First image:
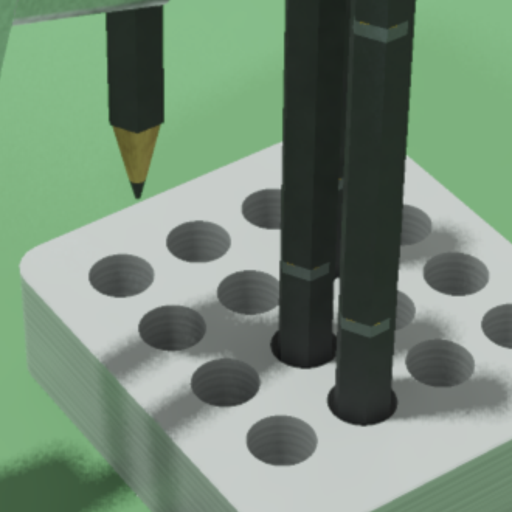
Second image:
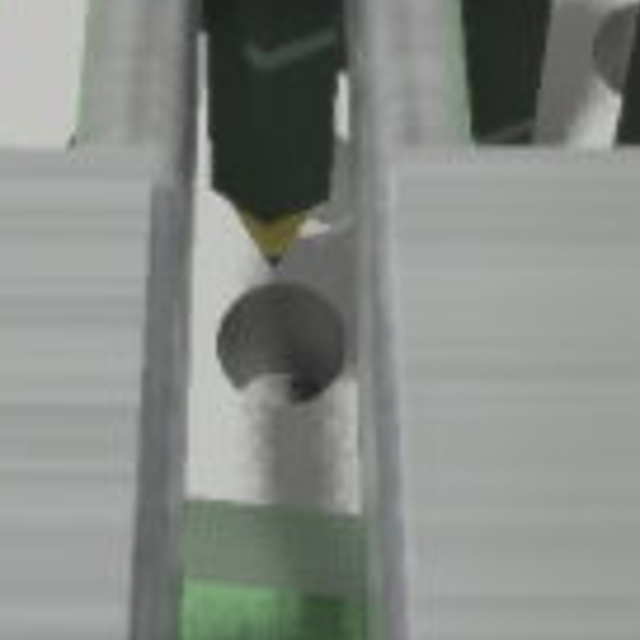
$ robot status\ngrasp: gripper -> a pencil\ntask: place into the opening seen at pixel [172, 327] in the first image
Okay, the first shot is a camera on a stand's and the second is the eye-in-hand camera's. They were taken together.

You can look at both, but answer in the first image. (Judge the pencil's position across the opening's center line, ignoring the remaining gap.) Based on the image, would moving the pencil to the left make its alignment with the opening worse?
Yes
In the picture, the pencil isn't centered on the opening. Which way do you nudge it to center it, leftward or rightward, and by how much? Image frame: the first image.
Rightward, 5 mm
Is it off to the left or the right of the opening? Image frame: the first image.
left
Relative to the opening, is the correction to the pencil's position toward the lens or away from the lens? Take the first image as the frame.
Away from the lens
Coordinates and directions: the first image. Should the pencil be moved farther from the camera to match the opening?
Yes
